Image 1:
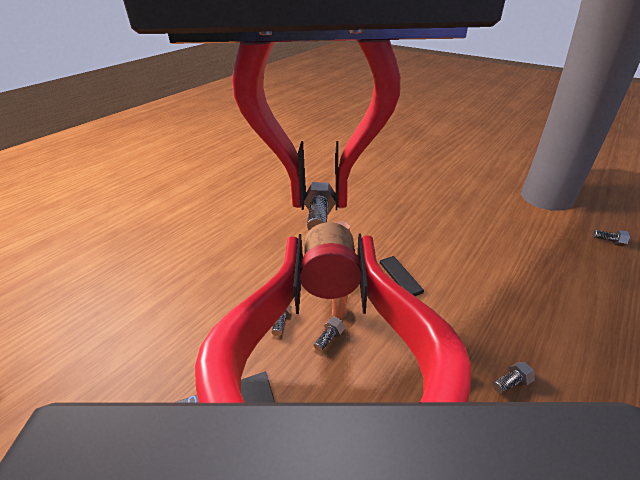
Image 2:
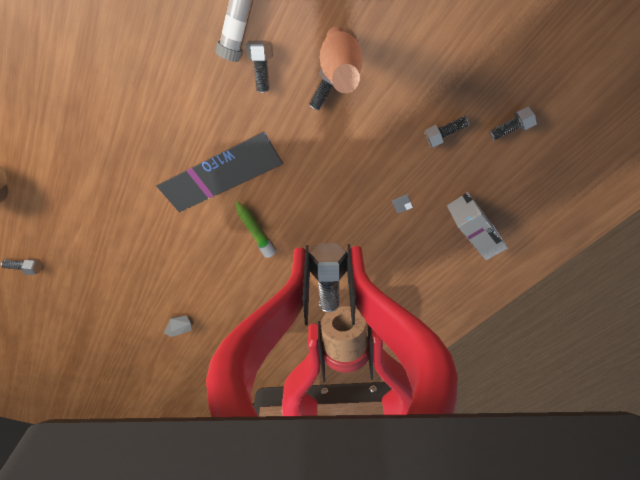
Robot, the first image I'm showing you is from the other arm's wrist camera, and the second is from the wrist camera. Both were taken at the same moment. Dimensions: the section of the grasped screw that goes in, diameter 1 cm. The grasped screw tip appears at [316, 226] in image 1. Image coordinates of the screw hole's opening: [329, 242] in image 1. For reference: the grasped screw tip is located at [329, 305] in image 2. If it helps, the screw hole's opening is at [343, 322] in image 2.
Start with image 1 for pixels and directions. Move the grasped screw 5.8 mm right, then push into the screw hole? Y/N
No. Tilt the grasped screw's rear end 4° left, pivoting on its tip. Then make that move, and push it straight in.
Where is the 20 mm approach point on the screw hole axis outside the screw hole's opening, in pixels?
[327, 218]
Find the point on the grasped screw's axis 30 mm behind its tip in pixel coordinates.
[320, 196]
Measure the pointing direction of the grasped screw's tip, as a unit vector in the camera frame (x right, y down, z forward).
[-0.07, 0.60, -0.80]
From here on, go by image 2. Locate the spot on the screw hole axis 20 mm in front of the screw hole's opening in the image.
[340, 294]
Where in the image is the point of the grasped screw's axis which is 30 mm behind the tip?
[328, 257]
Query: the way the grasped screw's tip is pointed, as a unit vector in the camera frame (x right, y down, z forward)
[0.03, 0.81, 0.58]
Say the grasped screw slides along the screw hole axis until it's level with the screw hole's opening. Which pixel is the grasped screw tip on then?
[331, 323]
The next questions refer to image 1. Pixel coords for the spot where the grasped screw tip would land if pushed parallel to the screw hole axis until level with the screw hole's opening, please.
[316, 242]
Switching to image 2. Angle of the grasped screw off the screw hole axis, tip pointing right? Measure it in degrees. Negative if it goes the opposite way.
-4
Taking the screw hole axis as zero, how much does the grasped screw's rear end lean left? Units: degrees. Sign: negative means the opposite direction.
-4
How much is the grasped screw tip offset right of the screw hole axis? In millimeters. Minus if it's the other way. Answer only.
-5.8
